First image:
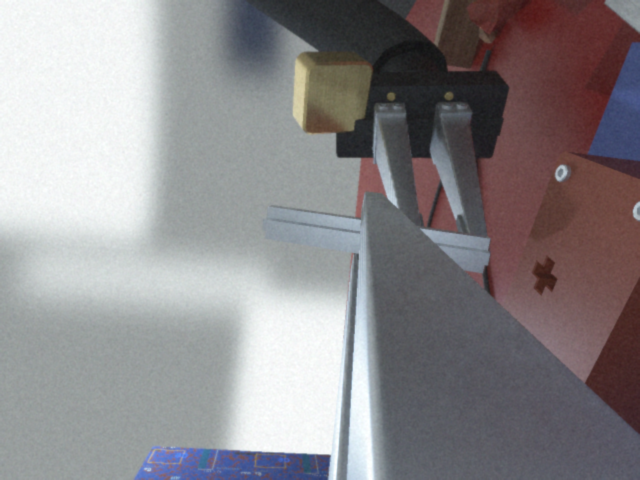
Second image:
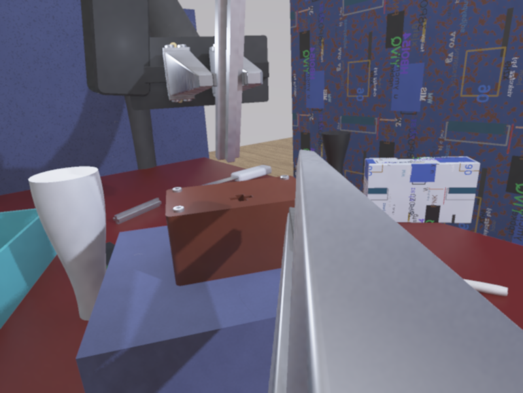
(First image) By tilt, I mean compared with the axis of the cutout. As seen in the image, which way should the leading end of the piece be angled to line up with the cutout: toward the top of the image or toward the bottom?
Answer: top

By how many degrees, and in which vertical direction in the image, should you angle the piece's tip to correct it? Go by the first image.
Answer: 3° up

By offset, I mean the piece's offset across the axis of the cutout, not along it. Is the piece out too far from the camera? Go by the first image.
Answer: No

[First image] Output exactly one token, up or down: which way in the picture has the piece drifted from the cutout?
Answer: up

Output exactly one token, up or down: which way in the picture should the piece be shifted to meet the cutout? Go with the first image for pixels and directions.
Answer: down

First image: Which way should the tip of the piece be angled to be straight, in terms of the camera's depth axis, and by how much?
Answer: Away from the camera, 15°

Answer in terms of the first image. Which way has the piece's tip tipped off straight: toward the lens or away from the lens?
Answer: Toward the lens, by 15°.

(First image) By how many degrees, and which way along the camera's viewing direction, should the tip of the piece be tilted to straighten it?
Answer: 15° away from the camera
